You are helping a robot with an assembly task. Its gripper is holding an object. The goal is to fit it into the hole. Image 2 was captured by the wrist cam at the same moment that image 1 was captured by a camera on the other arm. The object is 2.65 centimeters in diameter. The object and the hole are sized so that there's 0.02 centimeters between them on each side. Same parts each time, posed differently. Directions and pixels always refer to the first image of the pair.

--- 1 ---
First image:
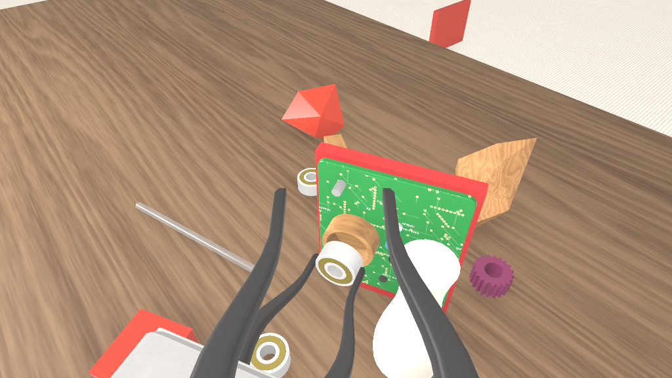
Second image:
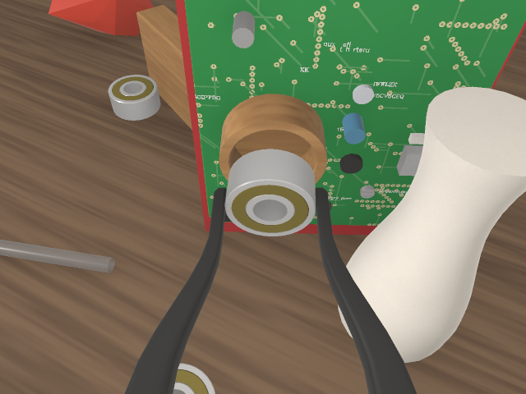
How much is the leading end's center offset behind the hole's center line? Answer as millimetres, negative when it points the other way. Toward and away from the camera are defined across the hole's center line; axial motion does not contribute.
+2
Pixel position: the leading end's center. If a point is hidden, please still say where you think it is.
(343, 256)
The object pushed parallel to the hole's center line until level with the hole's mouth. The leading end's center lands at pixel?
(346, 250)
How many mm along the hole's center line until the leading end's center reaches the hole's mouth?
5 mm

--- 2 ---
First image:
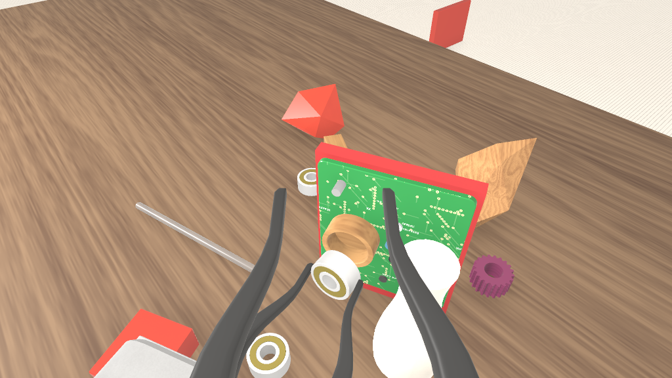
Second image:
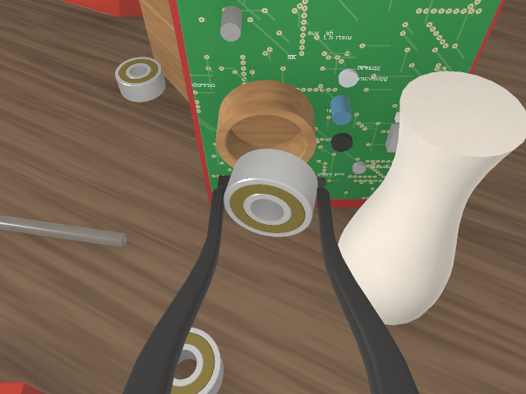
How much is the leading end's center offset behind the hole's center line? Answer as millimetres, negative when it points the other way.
-3
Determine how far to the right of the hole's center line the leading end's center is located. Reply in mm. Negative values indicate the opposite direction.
+2
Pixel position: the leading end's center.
(341, 268)
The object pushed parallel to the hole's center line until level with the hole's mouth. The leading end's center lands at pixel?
(351, 247)
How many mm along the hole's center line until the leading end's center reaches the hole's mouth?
17 mm

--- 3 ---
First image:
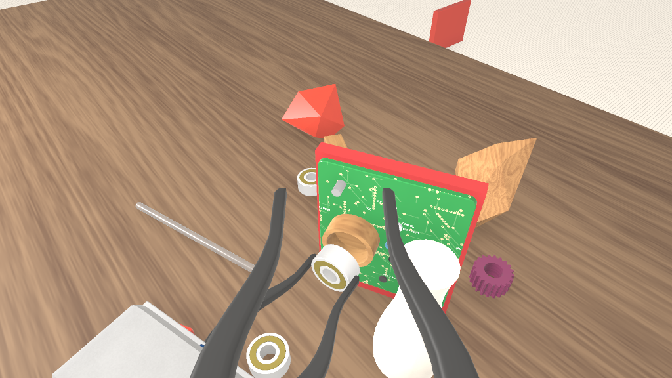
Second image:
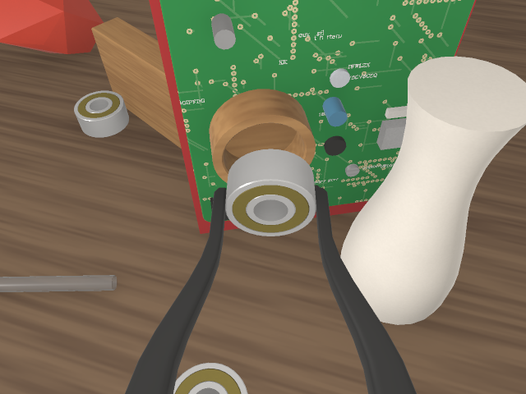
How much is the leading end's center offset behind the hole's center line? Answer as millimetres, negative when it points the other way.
0
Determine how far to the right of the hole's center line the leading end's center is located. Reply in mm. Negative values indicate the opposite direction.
0
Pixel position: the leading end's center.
(340, 261)
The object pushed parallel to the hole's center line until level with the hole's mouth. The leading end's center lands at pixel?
(347, 248)
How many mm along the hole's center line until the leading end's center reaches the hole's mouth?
11 mm

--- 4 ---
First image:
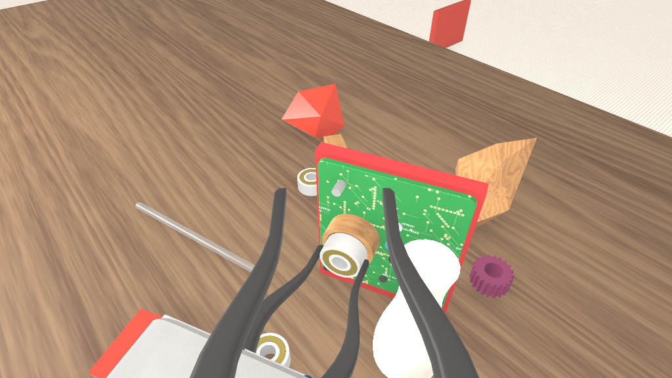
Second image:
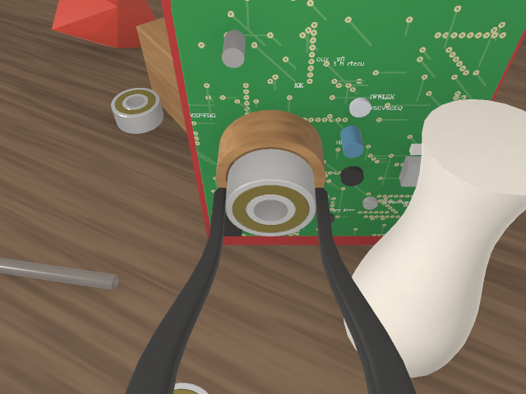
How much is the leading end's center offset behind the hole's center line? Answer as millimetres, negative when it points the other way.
0
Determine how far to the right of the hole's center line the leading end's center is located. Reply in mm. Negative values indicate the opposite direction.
0
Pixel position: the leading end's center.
(346, 248)
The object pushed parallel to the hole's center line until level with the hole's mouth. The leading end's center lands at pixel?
(347, 248)
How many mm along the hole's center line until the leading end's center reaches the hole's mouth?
0 mm

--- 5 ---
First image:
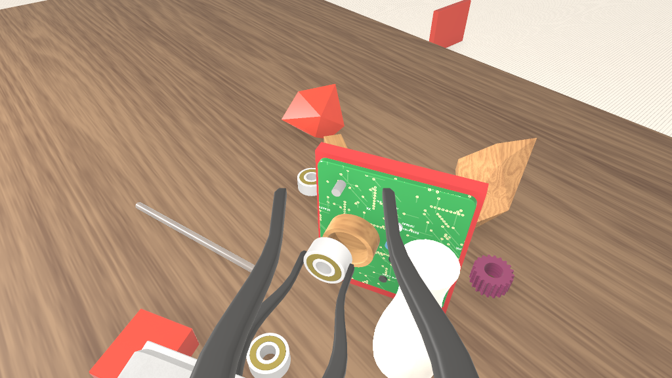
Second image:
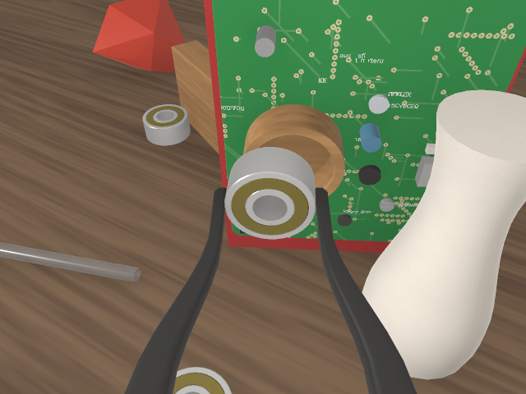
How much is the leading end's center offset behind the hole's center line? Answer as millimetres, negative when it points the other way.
0
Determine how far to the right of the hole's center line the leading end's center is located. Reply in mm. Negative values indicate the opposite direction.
-7
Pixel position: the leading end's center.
(331, 253)
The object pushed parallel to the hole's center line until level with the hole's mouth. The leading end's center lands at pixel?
(337, 242)
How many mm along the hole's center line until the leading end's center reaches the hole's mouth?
9 mm
